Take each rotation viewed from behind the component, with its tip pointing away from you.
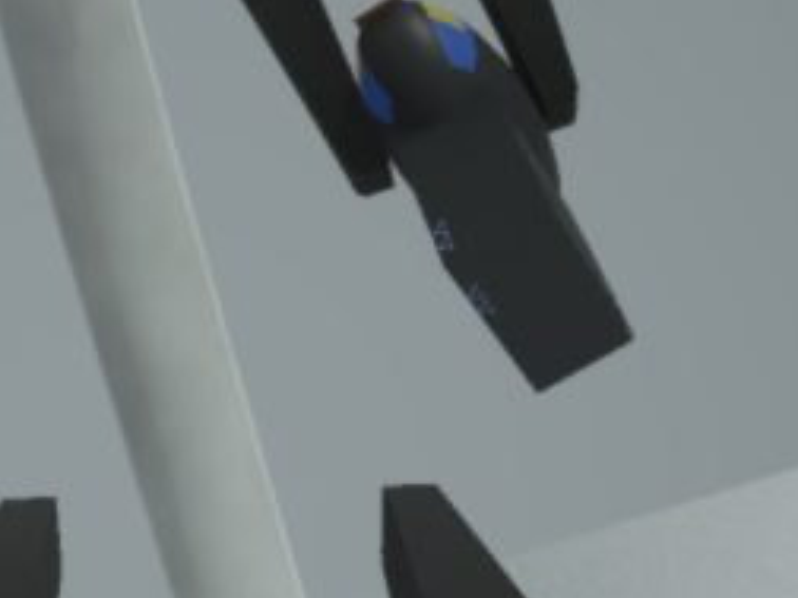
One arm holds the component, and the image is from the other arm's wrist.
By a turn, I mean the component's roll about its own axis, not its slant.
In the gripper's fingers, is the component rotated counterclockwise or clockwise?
clockwise
